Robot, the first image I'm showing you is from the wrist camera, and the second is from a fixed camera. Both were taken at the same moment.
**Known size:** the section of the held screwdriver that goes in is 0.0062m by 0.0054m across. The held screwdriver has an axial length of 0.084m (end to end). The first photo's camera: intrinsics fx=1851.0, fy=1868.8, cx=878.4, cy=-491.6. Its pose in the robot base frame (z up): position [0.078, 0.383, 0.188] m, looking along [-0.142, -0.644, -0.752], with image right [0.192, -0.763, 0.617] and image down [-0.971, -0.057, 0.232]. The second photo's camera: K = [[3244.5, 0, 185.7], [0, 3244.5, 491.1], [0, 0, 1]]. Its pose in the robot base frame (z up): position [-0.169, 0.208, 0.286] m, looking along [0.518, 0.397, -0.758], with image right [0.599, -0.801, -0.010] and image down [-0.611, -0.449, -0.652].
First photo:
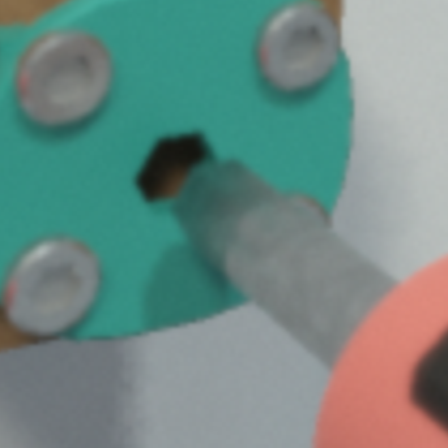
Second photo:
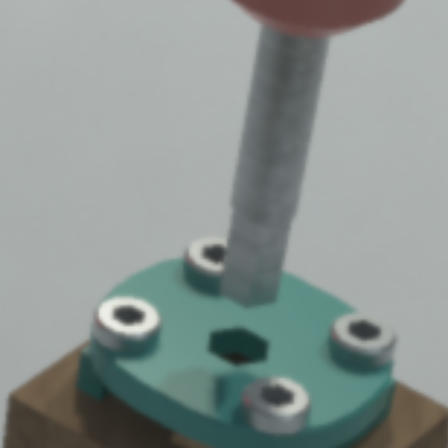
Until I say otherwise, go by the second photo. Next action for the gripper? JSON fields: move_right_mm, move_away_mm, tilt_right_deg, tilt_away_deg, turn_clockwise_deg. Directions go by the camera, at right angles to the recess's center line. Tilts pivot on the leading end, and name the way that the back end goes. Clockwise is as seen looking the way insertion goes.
{"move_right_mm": 0.0, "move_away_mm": 0.0, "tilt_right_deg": 0, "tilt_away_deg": 4, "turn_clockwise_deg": 2}
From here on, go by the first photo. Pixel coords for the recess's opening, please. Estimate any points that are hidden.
(177, 173)
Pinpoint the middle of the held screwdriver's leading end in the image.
(210, 198)
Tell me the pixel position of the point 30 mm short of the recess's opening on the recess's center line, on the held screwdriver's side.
(349, 307)
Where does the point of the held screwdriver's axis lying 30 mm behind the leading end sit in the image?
(412, 364)
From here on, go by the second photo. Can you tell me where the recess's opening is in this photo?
(238, 346)
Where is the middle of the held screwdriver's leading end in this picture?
(248, 290)
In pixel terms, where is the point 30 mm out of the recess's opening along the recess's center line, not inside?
(285, 74)
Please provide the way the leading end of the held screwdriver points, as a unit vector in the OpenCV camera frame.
[-0.13, 0.73, 0.67]
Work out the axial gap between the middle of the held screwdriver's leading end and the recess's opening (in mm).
6 mm
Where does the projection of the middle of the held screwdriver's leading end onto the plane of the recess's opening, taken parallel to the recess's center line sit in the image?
(238, 346)
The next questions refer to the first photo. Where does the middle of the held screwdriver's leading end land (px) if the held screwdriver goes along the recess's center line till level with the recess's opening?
(178, 173)
